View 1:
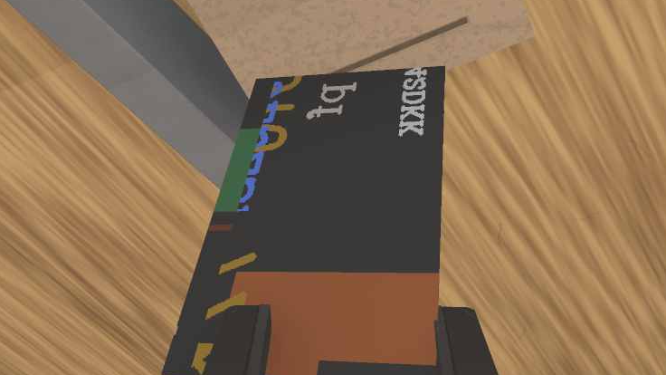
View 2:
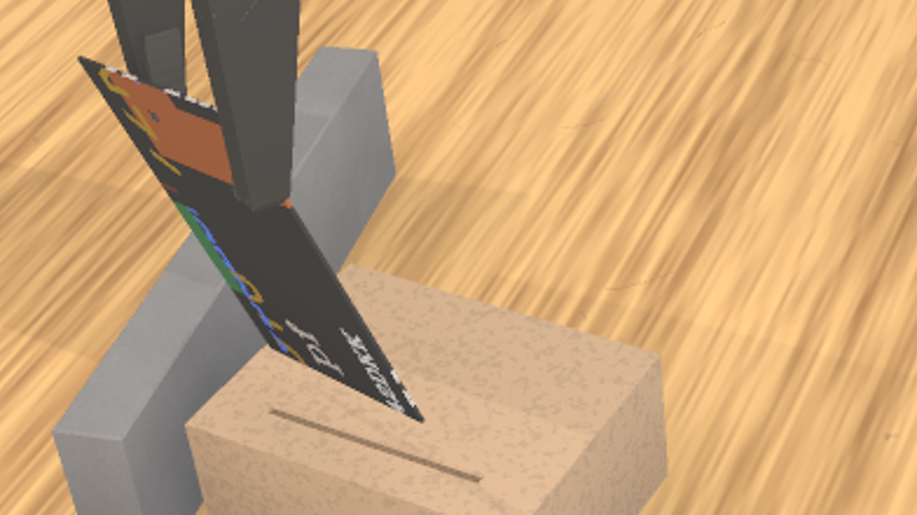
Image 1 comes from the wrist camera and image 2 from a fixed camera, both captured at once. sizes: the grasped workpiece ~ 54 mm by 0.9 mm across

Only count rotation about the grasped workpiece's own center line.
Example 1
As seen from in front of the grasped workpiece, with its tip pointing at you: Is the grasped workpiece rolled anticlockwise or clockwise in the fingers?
Clockwise
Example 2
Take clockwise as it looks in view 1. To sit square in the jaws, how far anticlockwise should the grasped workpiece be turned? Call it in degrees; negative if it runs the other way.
-12
